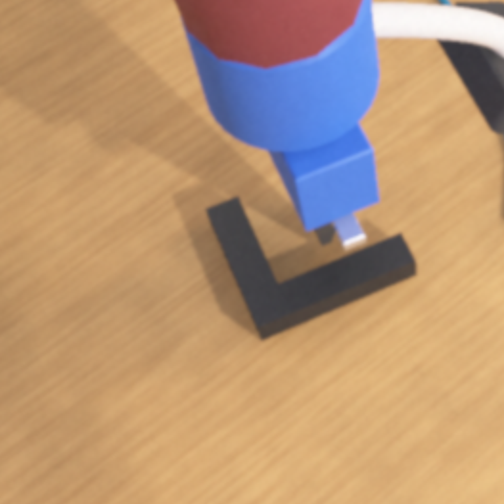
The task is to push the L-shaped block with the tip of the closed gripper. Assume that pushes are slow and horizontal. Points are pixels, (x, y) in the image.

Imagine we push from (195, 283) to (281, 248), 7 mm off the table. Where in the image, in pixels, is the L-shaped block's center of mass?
(296, 272)

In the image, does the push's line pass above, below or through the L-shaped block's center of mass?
Above it

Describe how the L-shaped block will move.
It slides, and turns clockwise by about 15° (seen from above).
